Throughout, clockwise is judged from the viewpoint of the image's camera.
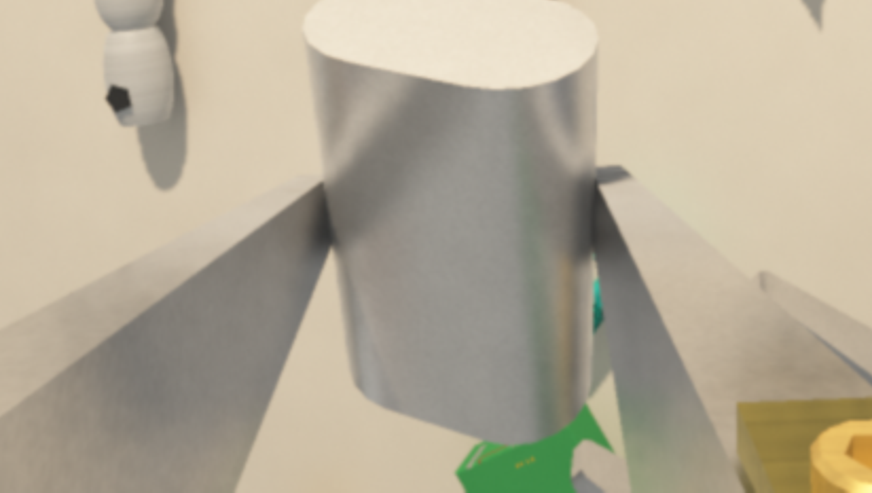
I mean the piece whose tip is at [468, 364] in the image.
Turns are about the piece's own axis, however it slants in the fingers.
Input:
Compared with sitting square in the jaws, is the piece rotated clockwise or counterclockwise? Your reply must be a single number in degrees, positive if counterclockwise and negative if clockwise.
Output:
-23

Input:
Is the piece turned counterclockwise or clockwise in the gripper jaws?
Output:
clockwise
